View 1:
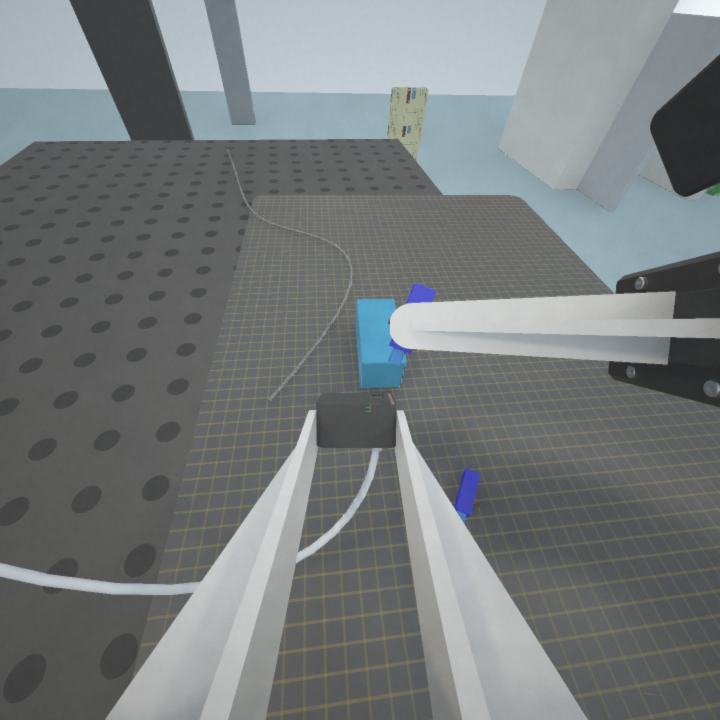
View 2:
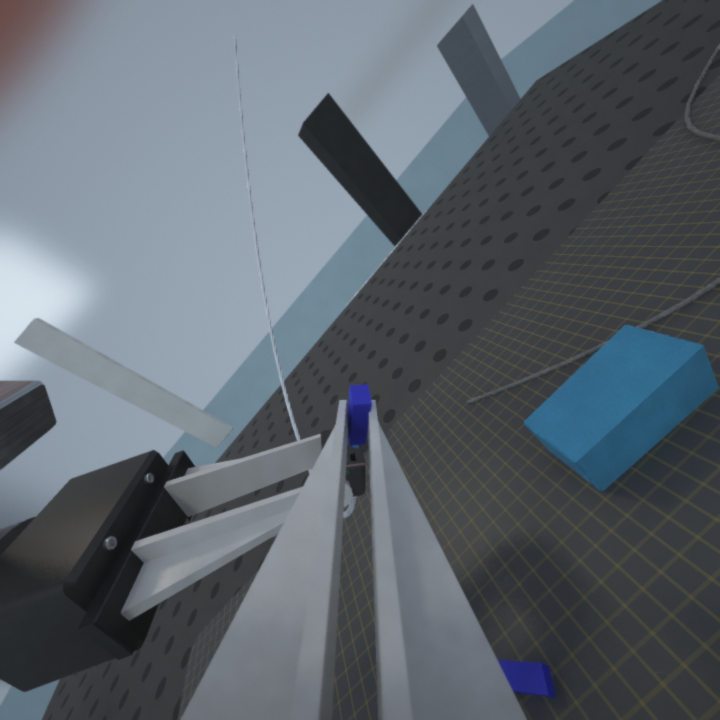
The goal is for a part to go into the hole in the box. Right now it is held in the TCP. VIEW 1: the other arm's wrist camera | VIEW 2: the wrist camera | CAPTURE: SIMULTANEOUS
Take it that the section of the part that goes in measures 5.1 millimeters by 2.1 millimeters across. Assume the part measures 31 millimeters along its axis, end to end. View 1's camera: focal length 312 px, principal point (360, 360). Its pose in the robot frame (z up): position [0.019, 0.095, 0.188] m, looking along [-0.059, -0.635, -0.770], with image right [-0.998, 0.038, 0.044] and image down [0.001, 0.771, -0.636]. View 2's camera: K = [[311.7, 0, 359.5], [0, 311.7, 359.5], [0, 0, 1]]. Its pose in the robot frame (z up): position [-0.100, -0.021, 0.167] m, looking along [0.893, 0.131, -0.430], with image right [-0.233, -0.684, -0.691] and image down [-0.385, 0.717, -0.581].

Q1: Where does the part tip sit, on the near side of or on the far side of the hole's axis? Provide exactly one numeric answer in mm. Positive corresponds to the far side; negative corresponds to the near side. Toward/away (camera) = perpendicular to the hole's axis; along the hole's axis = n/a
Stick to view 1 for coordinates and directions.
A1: 0.7
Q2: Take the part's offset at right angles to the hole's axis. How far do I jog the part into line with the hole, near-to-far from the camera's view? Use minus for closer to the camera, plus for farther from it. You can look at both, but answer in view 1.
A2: -0.7 mm
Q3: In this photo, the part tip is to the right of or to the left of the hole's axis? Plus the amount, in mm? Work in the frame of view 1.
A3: 6.2 mm right
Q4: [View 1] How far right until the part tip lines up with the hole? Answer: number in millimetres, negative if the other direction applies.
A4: -6.2
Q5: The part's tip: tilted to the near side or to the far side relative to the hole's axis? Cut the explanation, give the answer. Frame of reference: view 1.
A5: near side
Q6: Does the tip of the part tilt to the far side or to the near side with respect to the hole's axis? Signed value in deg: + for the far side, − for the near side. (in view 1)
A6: -3
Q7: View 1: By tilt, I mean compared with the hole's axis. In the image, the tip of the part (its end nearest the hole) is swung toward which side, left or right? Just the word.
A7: left
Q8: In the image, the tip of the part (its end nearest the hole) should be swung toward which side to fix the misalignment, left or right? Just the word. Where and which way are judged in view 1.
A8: right
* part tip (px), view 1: (394, 363)
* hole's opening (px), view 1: (377, 395)
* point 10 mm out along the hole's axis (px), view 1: (377, 369)
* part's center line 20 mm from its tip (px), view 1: (413, 314)
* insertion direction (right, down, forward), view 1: [0.00, 0.99, 0.10]
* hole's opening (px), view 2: (353, 457)
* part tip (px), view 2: (355, 443)
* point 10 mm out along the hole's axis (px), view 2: (352, 438)
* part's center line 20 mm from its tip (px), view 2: (358, 413)
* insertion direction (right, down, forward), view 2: [0.01, 0.92, 0.40]
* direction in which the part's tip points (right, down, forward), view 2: [-0.07, 0.71, 0.70]
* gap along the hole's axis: 12.4 mm
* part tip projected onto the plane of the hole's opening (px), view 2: (355, 467)
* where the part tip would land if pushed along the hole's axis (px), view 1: (393, 395)
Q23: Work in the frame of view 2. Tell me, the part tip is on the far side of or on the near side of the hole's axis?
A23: near side
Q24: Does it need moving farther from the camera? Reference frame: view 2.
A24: Yes.
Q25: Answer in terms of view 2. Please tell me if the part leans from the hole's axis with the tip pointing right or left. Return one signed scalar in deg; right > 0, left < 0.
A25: -4
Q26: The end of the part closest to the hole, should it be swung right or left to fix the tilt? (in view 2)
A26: It should be swung right.
